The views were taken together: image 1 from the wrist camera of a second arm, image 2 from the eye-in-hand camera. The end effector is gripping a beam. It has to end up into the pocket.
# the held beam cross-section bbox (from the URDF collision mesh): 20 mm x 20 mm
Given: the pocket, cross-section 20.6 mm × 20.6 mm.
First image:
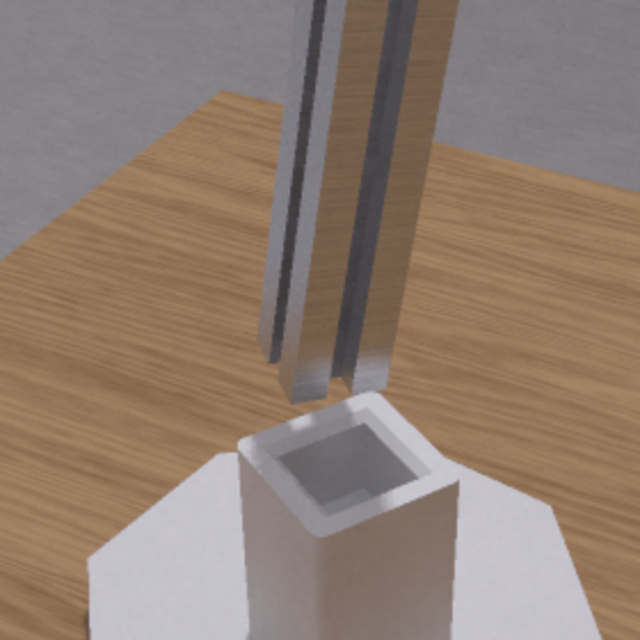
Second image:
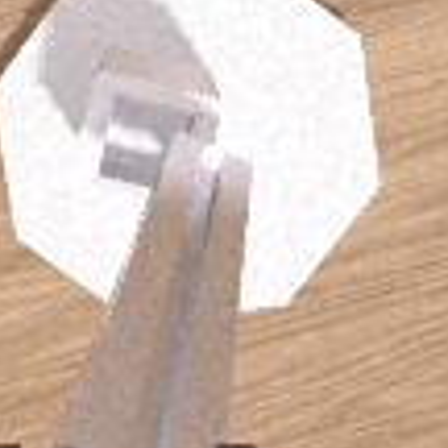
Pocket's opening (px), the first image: (347, 459)
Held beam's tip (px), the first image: (320, 365)
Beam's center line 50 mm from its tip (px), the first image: (353, 147)
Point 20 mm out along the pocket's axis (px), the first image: (347, 379)
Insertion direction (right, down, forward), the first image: [-0.03, 0.79, 0.61]
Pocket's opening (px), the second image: (145, 148)
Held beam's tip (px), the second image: (198, 182)
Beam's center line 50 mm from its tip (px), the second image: (179, 262)
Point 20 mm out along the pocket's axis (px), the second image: (144, 166)
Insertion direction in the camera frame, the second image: [0.04, -0.14, 0.99]
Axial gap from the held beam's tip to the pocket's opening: 13.5 mm
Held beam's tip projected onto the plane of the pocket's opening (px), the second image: (197, 170)
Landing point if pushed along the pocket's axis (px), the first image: (321, 418)
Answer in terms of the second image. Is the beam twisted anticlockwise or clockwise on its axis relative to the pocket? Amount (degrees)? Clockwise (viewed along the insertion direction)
Clockwise, 9°
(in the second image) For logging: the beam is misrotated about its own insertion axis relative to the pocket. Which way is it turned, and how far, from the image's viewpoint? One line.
clockwise 9 degrees
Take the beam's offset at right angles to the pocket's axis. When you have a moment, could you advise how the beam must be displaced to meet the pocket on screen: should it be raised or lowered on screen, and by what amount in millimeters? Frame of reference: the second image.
Raised, 5.5 mm
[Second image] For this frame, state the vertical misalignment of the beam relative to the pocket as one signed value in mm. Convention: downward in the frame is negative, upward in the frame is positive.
-5.5 mm
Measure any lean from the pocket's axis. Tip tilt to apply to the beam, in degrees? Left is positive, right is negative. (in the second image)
+6°
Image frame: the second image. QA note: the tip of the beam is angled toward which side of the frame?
Right
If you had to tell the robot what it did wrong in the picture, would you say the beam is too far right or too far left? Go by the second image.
I'd say it's too far right.
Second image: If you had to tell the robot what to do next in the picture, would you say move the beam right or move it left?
I'd say move it left.
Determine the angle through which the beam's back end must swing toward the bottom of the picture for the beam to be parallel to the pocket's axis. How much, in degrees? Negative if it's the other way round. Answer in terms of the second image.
-4
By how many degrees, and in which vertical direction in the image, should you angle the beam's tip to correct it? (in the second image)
4° down
